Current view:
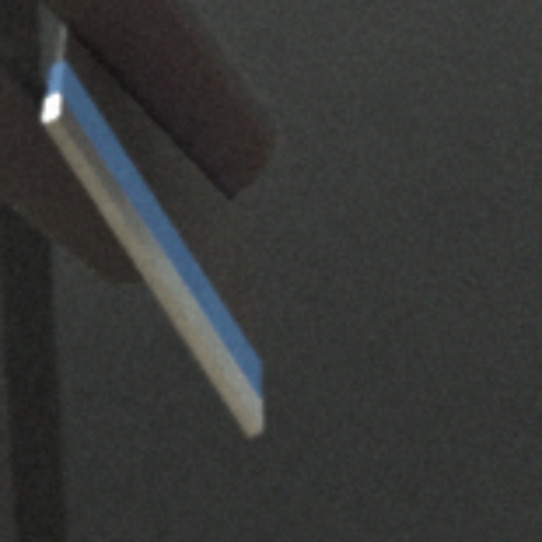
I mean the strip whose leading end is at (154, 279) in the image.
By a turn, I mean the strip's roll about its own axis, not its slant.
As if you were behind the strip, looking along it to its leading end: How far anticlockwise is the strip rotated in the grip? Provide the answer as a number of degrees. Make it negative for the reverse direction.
16
